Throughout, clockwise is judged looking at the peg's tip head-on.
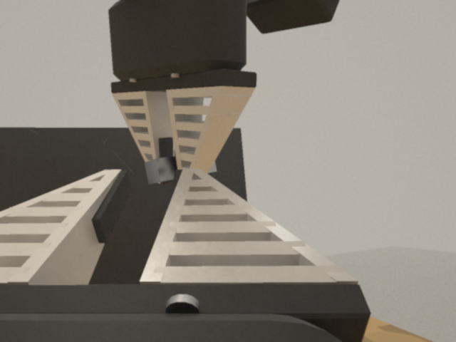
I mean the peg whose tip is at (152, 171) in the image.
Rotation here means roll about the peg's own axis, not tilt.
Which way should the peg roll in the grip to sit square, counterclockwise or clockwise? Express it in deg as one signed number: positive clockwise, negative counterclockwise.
+17
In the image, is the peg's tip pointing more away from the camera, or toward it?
Toward
